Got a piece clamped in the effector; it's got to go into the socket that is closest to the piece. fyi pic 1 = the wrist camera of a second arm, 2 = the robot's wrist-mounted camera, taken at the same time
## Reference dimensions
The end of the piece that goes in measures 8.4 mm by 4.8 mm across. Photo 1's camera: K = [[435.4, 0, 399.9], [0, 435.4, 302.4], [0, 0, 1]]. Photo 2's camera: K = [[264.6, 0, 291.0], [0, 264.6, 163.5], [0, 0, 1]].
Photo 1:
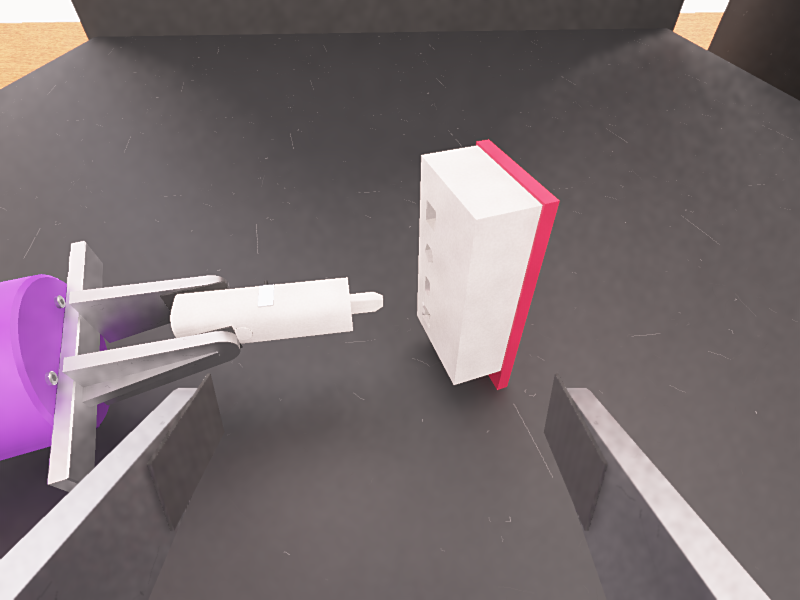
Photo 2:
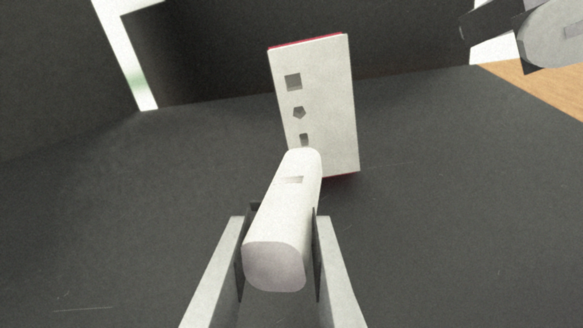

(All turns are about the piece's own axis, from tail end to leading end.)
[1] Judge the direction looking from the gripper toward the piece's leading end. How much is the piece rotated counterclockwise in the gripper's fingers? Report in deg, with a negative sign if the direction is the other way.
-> +9
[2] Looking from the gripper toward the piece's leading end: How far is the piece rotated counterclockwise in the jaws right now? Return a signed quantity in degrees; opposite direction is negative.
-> +9
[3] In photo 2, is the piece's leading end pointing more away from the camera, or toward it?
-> Away
